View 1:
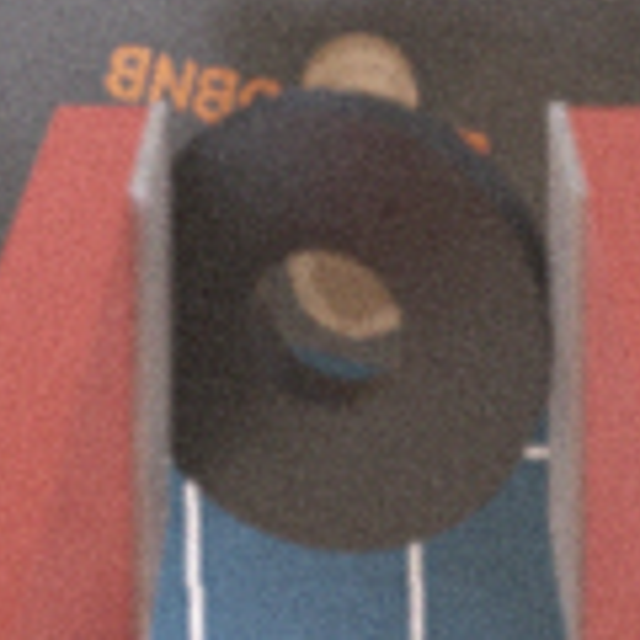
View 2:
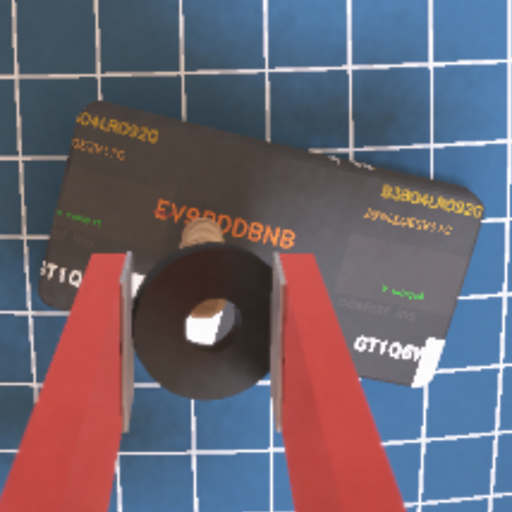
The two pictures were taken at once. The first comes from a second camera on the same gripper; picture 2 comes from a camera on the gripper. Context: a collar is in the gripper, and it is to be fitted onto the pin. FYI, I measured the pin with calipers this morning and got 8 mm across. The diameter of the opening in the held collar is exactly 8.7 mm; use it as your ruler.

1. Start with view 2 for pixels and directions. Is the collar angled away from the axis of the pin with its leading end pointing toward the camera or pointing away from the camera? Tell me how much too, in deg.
away, 2°

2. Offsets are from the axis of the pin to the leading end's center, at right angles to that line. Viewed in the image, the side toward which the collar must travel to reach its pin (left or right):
Left

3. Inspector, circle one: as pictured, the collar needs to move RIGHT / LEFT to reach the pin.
Left

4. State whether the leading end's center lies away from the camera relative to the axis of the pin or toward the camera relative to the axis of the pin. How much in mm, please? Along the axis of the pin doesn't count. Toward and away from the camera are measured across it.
away, 0.8 mm

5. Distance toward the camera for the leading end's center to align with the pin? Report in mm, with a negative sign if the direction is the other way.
0.8

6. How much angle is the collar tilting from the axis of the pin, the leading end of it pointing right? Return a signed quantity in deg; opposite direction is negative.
-14

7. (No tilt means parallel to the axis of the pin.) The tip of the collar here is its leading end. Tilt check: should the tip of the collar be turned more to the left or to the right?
right
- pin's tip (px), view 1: (359, 275)
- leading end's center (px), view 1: (344, 301)
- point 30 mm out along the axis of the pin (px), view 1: (360, 508)
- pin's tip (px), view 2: (202, 299)
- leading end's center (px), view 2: (207, 317)
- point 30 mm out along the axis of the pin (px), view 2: (201, 373)
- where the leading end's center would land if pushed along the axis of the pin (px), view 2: (207, 304)
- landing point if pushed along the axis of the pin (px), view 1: (344, 261)

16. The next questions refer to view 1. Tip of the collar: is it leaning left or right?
Right.
